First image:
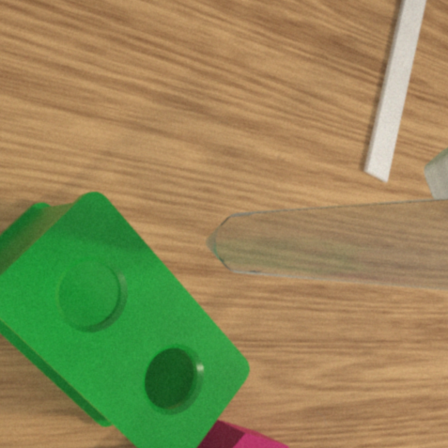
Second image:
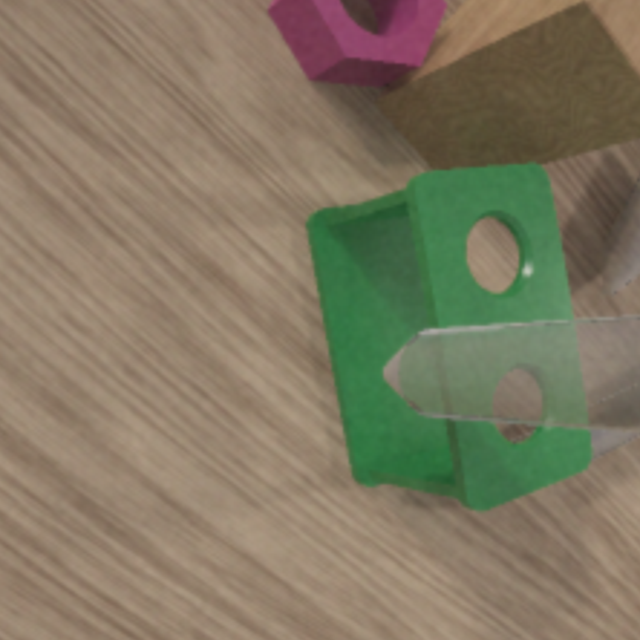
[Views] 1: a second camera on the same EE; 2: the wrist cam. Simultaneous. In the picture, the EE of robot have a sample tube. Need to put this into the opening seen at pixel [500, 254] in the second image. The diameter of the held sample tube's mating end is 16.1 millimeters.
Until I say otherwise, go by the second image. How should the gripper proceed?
Move the sample tube 22 mm up in the image and 33 mm farther from the camera. Then guide it straight in.
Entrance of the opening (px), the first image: (174, 379)
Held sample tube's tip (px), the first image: (211, 242)
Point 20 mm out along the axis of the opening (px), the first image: (214, 396)
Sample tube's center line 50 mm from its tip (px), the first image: (341, 243)
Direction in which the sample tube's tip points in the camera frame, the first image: [-0.52, 0.00, 0.86]
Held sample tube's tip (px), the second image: (391, 372)
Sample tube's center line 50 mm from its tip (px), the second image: (577, 373)
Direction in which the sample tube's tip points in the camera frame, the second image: [-0.51, 0.00, 0.86]
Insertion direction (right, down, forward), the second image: [-0.51, 0.00, 0.86]
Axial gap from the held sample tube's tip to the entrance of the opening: 2 mm
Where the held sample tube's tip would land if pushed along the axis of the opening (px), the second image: (386, 372)
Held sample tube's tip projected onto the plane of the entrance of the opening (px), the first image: (208, 242)
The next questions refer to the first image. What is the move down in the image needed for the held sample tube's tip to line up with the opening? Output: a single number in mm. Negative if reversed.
39
